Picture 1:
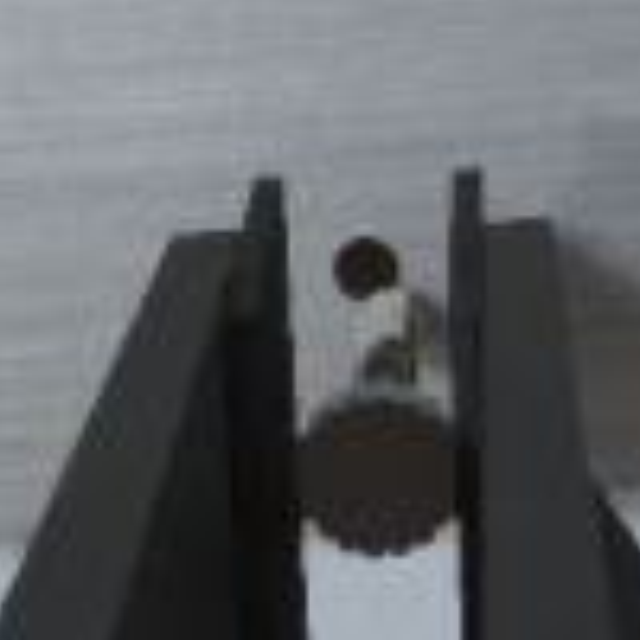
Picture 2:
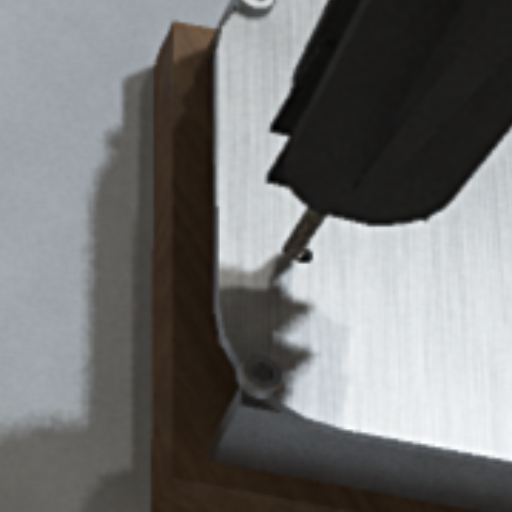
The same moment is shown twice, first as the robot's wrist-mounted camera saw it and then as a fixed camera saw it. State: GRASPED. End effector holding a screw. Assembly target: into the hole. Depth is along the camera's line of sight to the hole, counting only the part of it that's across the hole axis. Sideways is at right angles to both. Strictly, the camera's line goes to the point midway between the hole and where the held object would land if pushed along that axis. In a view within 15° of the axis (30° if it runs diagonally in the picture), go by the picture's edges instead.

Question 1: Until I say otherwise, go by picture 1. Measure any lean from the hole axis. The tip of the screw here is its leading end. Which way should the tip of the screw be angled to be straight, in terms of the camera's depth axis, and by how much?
Toward the camera, 3°
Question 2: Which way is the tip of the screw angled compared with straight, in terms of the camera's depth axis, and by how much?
Away from the camera, 3°
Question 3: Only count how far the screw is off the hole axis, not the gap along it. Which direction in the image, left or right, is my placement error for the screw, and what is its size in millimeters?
Right, 2 mm
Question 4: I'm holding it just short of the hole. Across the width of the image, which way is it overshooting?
To the right.
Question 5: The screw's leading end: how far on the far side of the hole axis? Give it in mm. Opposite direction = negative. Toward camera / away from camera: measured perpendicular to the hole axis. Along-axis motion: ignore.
1
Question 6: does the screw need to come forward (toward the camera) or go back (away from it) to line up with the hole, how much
forward, 1 mm
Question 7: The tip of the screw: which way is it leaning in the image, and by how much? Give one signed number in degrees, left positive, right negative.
5°
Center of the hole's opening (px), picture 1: (367, 270)
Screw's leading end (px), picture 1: (391, 317)
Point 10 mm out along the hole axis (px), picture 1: (340, 326)
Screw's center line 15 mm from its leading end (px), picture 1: (384, 405)
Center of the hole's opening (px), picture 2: (301, 253)
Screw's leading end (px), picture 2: (291, 251)
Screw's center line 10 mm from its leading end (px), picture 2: (314, 216)
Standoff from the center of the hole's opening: 2 mm
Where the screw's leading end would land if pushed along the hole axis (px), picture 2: (288, 257)
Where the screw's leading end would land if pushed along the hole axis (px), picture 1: (395, 308)
